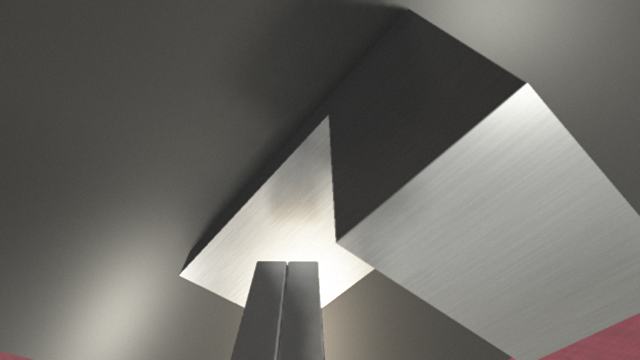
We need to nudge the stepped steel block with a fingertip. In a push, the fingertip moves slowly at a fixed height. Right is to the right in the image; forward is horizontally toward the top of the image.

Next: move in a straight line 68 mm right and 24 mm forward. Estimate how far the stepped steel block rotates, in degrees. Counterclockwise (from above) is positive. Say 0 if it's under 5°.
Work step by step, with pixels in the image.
The push goes from [288, 275] to [519, 216].
In the image, it goes mostly right.
The center of mass is at [390, 196]. Projected to the push's height, it's at [394, 209].
The push's line passes below the center of mass.
Pushing right, below the center of mass, turns it counterclockwise.
Answer: 27

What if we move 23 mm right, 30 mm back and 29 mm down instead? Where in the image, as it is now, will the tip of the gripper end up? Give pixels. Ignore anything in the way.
[348, 271]

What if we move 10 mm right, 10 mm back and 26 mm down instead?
[319, 241]

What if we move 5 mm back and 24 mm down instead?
[293, 235]

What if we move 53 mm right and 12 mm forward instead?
[459, 247]

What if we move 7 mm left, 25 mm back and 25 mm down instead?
[278, 269]
